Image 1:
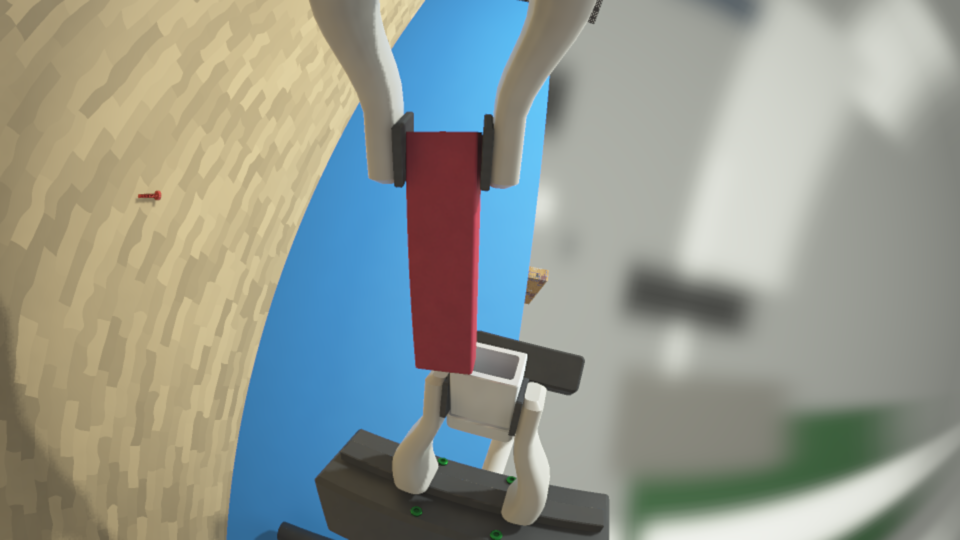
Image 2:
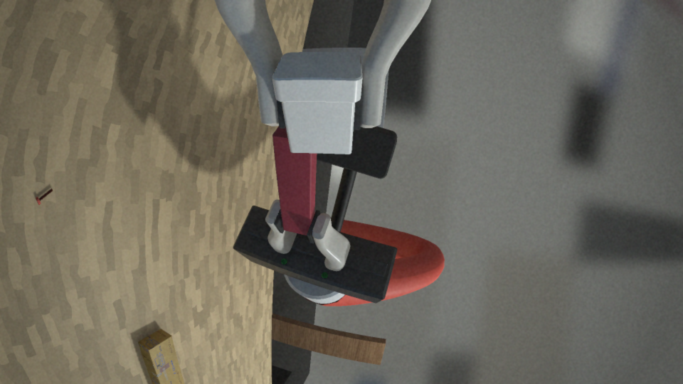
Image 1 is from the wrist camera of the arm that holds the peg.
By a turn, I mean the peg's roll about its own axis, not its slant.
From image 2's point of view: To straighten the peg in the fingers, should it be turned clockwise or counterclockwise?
Clockwise
